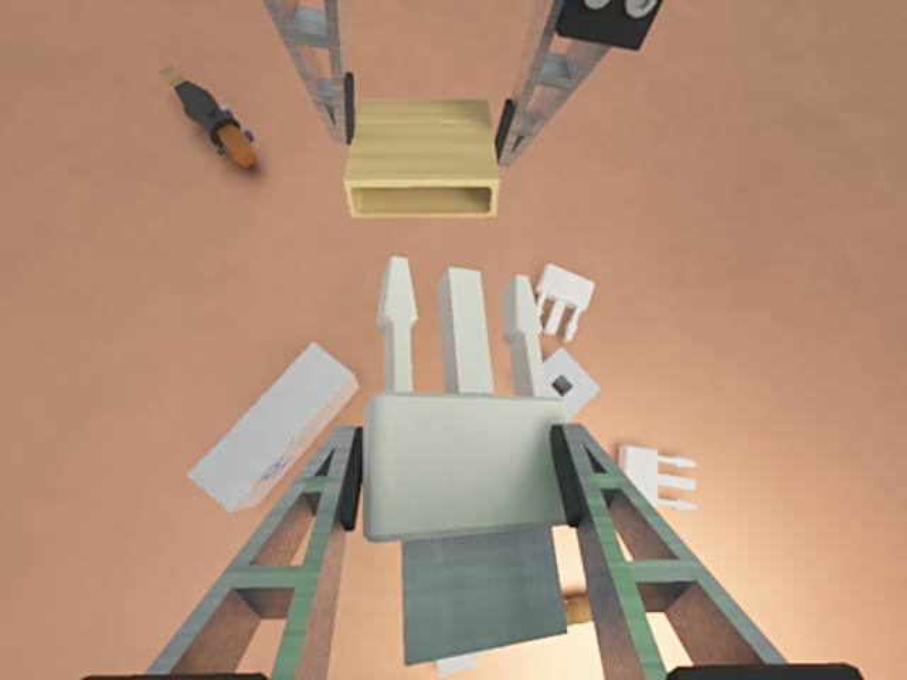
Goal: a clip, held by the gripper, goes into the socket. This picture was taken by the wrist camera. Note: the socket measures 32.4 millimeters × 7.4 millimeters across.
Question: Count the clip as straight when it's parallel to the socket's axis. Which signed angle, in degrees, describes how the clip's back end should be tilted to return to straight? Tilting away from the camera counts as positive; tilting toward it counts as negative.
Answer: -14°
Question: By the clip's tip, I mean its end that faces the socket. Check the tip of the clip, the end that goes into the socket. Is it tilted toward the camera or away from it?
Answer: Toward the camera
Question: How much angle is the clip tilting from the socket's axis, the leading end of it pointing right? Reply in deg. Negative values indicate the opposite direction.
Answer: -4
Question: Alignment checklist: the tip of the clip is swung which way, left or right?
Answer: left
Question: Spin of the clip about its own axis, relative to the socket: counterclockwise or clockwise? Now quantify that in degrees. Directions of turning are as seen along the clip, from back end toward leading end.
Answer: clockwise, 20°
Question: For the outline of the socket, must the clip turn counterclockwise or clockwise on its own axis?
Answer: counterclockwise
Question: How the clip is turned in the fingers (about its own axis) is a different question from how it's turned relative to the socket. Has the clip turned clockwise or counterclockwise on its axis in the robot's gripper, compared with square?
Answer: clockwise
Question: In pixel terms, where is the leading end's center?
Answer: (457, 276)
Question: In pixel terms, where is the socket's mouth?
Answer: (422, 200)
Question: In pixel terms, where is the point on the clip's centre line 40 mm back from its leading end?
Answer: (477, 488)
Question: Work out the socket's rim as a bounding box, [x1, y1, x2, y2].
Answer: [349, 186, 492, 214]
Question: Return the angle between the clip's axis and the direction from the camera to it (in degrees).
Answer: 59°
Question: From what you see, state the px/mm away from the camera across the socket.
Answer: 3.7
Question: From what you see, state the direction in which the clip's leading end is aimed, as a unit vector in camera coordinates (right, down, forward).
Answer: [-0.07, -0.92, 0.39]
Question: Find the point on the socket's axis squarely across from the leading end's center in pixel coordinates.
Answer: (418, 276)
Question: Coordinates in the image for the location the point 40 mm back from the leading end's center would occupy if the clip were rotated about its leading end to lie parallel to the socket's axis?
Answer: (464, 476)
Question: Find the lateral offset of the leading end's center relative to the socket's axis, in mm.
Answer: 7.7 mm
